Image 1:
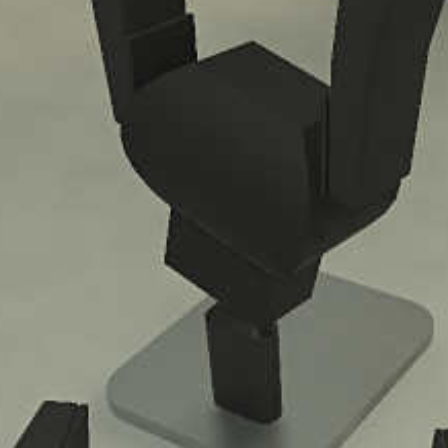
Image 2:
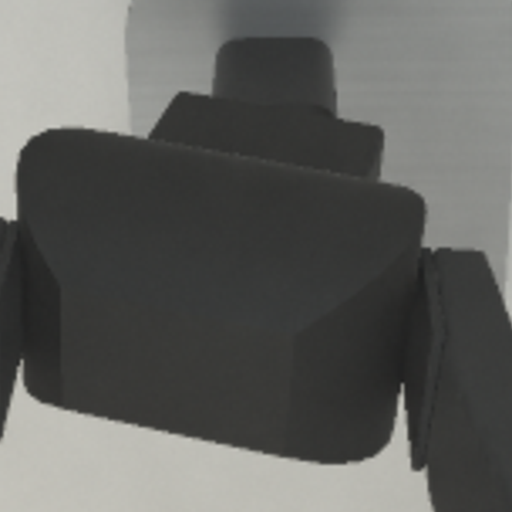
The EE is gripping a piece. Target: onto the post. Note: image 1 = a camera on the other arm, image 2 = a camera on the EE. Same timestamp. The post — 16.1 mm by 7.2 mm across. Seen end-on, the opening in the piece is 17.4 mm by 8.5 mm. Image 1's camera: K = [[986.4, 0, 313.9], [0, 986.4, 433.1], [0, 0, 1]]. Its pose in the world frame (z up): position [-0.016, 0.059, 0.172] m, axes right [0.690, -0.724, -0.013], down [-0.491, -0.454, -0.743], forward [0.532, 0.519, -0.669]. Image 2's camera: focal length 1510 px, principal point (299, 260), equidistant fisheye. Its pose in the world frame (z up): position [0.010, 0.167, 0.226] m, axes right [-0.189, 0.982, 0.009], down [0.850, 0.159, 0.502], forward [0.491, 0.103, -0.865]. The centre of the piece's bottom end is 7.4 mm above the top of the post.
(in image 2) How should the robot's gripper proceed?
Swing the piece's rear end 13 degrees right and 3 degrees closer to the camera, pivoting on its leading end. Twist it 6 degrees counterclockwise, as seen from its rear end. Then push it straight on.

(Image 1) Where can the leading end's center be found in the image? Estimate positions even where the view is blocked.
(238, 279)

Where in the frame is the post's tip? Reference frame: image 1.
(240, 313)

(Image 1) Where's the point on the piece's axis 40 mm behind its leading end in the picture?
(275, 87)

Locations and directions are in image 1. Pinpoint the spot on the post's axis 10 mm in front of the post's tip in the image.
(237, 269)

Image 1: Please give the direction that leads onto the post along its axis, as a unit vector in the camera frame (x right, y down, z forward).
[0.01, 0.74, 0.67]

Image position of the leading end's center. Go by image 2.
(274, 167)

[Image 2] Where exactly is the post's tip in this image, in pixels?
(273, 137)

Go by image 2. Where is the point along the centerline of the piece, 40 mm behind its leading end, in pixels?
(175, 369)

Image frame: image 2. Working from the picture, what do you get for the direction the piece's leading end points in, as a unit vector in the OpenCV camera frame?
[0.22, -0.53, 0.82]

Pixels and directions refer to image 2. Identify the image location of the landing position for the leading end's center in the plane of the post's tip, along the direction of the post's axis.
(274, 140)

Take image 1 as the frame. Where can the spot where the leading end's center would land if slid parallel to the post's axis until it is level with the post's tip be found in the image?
(240, 312)
